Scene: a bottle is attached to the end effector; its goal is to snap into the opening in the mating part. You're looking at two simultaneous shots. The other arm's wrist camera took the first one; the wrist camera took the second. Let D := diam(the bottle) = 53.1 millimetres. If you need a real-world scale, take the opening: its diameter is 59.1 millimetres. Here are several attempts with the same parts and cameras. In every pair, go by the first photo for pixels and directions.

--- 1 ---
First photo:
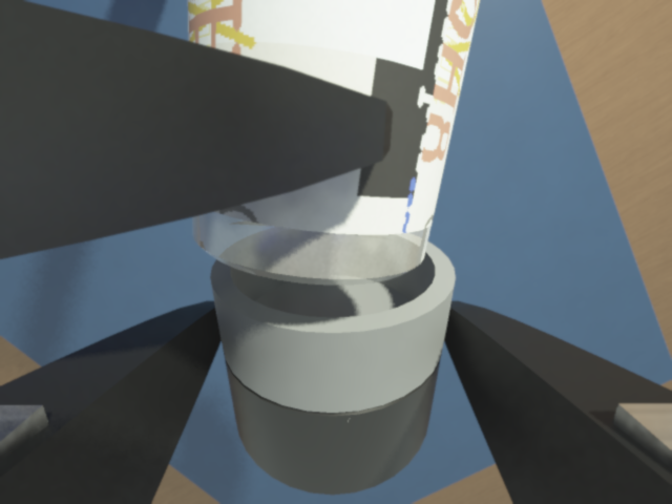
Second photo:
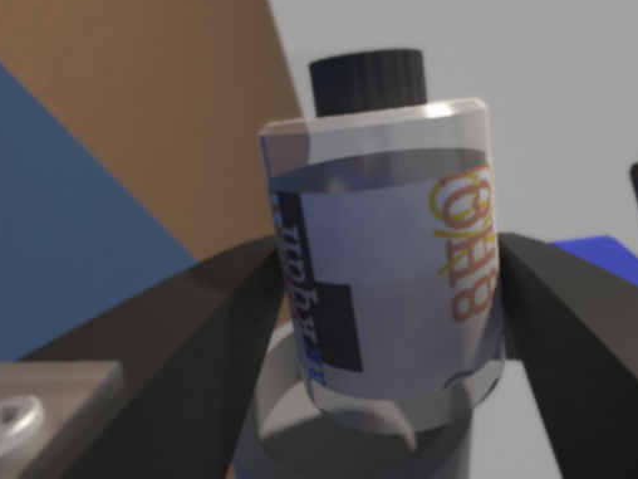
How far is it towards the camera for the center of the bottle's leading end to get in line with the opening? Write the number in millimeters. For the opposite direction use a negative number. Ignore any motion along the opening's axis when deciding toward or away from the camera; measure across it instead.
-14.2
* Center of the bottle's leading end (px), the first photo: [311, 242]
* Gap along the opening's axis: 11.1 mm

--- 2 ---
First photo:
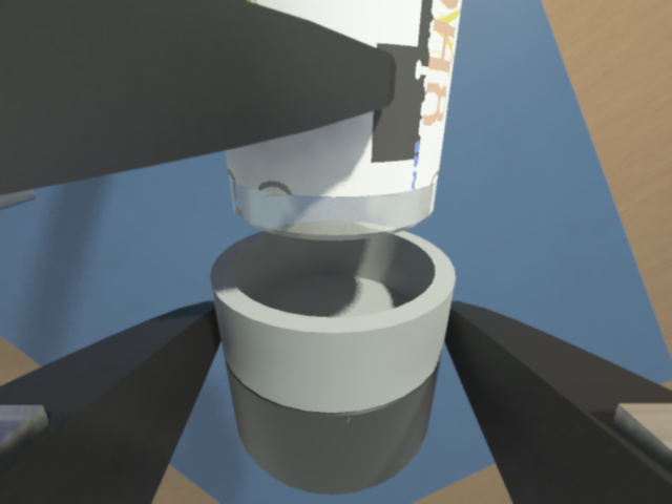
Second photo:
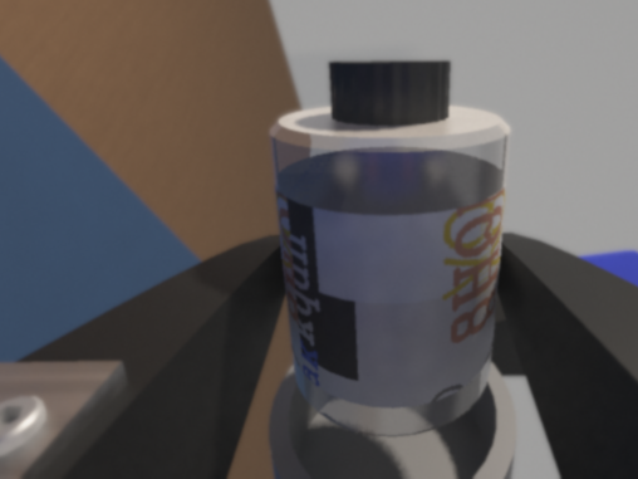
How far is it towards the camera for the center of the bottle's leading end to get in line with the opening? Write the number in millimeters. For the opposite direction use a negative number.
0.0
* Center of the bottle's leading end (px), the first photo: [333, 206]
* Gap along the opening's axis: 15.9 mm

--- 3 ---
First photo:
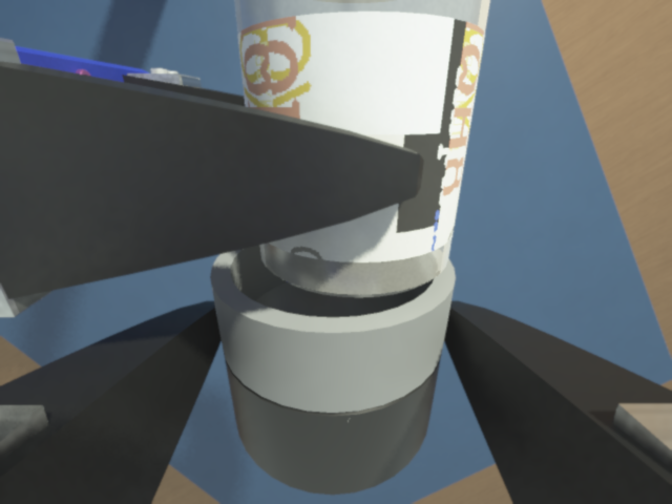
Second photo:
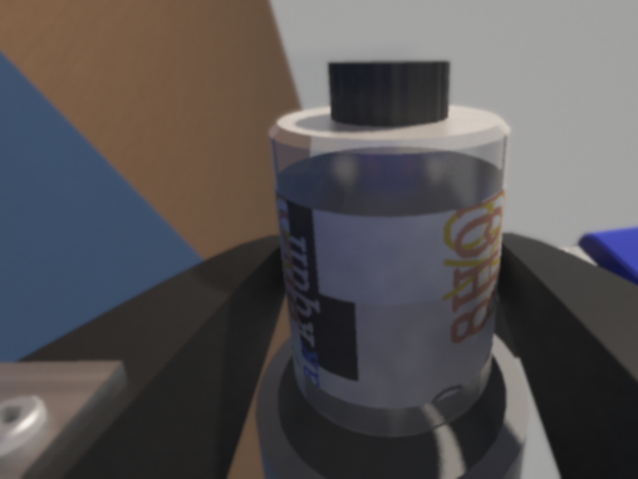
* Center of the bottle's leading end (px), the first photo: [353, 252]
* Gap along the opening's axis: 2.0 mm

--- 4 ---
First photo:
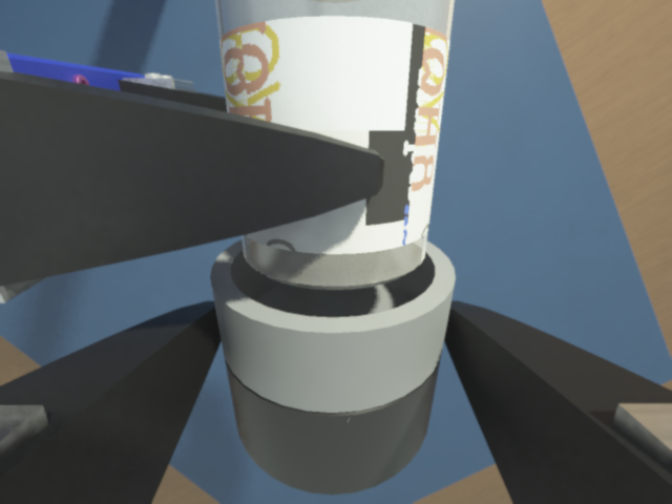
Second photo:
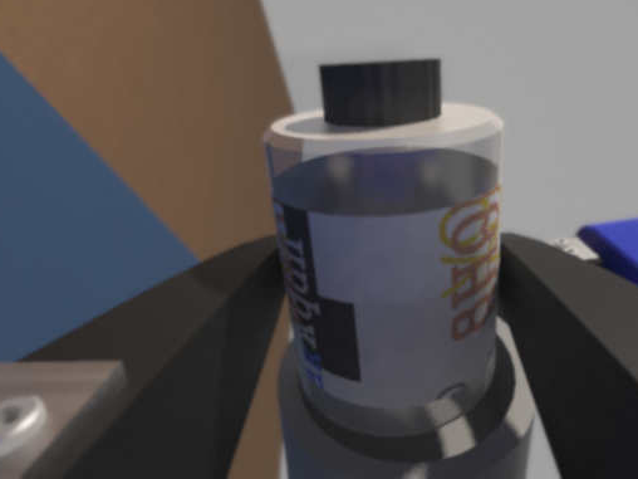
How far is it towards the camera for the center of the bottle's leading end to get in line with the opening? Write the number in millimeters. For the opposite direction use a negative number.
2.5
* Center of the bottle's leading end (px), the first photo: [334, 251]
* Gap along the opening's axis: 1.3 mm
